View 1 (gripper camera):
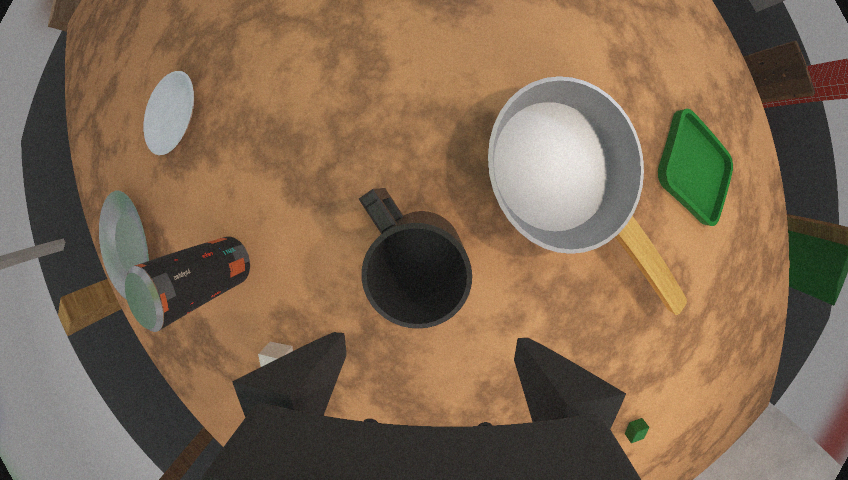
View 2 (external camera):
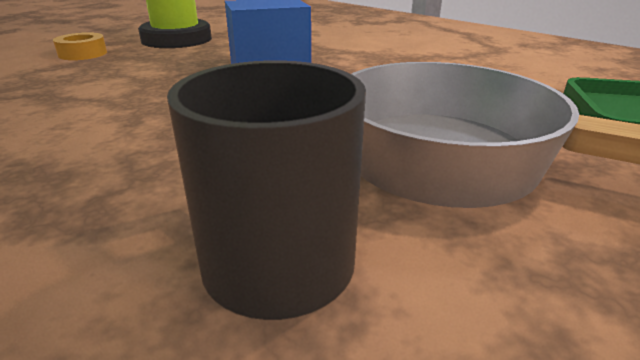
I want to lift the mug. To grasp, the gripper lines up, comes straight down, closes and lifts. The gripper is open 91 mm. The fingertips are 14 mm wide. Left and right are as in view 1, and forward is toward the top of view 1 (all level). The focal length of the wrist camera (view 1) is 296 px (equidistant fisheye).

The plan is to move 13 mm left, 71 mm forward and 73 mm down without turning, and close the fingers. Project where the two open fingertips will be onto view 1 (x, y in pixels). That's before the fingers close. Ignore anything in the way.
(351, 202) and (479, 204)

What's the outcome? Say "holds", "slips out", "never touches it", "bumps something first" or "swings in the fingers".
holds

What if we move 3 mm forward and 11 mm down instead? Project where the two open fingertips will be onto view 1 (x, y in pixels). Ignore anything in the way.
(350, 330) and (511, 334)

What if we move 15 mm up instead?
(337, 358) and (522, 364)

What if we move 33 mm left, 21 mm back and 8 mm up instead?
(291, 376) and (453, 391)

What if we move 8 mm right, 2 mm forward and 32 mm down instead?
(371, 316) and (516, 319)

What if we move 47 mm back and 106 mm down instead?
(382, 330) and (481, 333)

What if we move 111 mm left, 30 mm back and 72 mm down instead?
(255, 319) and (350, 331)

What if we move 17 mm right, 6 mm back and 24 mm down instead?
(384, 333) and (531, 334)
